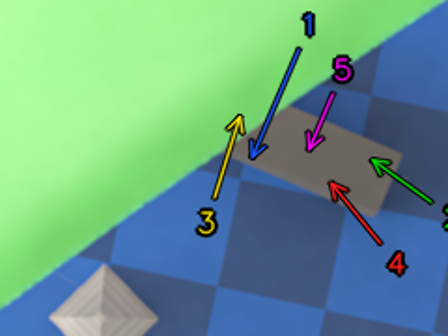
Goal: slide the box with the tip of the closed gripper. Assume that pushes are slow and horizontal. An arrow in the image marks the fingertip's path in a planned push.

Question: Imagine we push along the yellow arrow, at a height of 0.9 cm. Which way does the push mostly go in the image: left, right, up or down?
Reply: up

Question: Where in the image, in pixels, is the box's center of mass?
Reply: (307, 152)

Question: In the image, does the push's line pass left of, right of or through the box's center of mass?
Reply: Left of it

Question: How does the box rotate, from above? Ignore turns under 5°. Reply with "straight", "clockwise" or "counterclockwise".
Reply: clockwise
